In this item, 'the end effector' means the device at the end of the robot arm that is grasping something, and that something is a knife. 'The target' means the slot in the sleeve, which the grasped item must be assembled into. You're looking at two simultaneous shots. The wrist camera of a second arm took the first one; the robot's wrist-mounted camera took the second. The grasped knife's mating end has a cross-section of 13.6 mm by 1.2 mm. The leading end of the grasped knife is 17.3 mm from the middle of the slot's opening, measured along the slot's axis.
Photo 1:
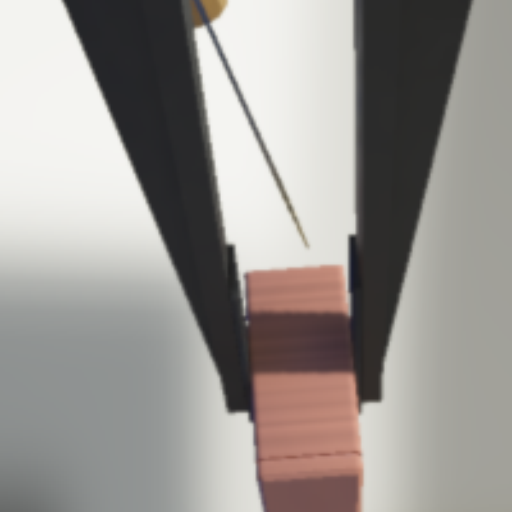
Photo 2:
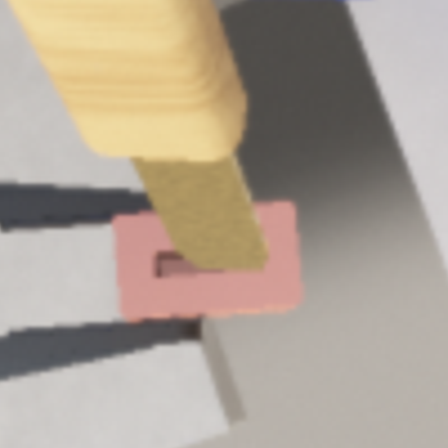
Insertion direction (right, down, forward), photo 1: [0.08, 0.94, -0.33]
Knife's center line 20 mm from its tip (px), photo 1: (262, 145)
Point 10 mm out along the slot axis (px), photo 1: (293, 263)
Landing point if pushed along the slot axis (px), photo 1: (310, 322)
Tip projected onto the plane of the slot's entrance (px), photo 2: (230, 272)
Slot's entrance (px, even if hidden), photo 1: (297, 313)
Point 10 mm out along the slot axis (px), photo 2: (206, 257)
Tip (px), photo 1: (303, 238)
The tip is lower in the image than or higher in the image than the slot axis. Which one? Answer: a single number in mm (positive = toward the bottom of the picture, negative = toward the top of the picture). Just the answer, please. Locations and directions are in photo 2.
2.0
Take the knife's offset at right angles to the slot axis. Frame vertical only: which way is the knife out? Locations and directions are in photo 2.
Toward the bottom
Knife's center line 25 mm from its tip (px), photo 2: (203, 205)
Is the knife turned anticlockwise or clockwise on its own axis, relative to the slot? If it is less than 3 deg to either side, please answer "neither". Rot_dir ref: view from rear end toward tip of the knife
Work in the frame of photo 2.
Clockwise
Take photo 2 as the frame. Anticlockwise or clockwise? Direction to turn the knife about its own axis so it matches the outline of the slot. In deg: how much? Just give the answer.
Anticlockwise, 10 deg
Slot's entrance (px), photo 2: (207, 260)
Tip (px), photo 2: (230, 268)
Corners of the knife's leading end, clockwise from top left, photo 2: (200, 264), (262, 268), (261, 272), (199, 268)
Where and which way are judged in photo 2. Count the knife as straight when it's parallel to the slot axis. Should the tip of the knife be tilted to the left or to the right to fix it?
The tip should be tilted to the left.
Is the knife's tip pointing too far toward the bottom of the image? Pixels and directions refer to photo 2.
Yes
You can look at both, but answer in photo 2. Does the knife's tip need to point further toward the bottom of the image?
No
